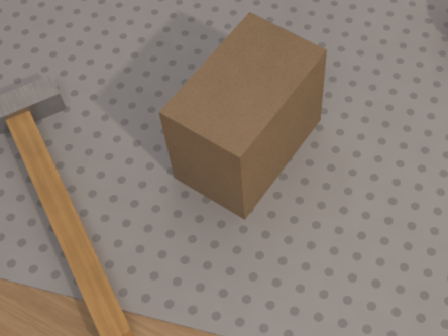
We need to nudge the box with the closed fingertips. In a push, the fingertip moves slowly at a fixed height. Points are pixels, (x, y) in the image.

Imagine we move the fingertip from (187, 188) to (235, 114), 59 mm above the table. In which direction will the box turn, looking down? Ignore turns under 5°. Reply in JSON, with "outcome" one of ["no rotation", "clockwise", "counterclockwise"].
{"outcome": "no rotation"}
